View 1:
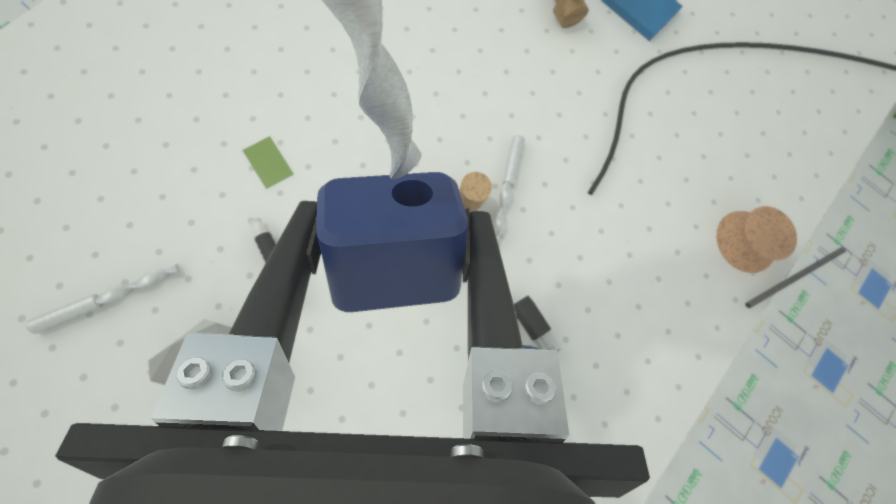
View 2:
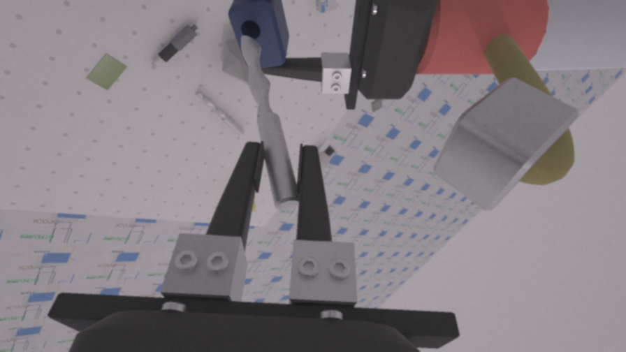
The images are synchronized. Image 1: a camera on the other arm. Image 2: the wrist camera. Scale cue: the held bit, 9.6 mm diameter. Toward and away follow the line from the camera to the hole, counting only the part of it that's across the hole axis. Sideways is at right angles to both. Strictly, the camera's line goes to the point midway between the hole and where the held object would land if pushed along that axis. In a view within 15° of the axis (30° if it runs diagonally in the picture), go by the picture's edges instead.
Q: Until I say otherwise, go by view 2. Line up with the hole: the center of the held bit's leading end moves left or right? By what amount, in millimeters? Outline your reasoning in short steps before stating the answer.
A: Leading end at [249, 41], hole at [250, 30]
Gap along the axis ≈ 8.7 mm
Pushed straight in, it lands at [252, 33]
Its miss has a component of 2.4 px right
Scale that way ≈ 2.08 px/mm
Offset = 2.4 / 2.08 = 1.2 mm
=> left, 1.2 mm
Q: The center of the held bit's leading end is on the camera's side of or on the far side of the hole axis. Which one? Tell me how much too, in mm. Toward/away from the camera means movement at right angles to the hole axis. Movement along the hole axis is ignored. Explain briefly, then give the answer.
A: View 2: leading end at [249, 41], hole at [250, 30]
View 1: leading end at [405, 164], hole at [412, 192]
Let g be the gap along the axis, d the offset away from view 2's camera, and s the offset to the right in view 2
s ≈ 1.2 mm
In view 2 it looks 5.0 mm out along the axis: 0.47 g + 0.88 d - 0.01 s = 5.0
In view 1 it looks 6.3 mm out along the axis: 0.77 g + 0.3 d - 0.57 s = 6.3
Solving: g = 8.7 mm, d = 1.1 mm
=> far side, 1.1 mm
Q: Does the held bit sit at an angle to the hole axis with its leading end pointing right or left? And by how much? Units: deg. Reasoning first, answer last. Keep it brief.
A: Leading end at [249, 41]
50 mm back along its center line: [267, 118]
If it were straight, that would be at [229, 104]
The difference has a component of 41.1 px right
At about 2.55 px/mm, that's 41.1 / 2.55 = 16.1 mm
Its back end leans asin(16.1 / 50) = 19° that way, so its leading end points left
=> left, 19°
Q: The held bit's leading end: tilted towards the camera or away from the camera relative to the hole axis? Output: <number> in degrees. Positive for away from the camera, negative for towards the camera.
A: -2
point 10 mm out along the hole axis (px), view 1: [412, 158]
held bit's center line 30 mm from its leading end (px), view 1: [369, 55]
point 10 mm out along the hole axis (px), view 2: [247, 39]
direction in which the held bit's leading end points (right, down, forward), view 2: [-0.25, -0.84, 0.48]
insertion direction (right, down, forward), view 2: [0.03, -0.77, 0.64]
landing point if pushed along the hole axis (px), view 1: [406, 194]
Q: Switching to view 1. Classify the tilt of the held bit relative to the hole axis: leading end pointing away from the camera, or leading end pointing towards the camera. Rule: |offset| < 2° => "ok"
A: away
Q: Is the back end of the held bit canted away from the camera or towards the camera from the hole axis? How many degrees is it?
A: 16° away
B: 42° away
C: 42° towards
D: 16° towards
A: D
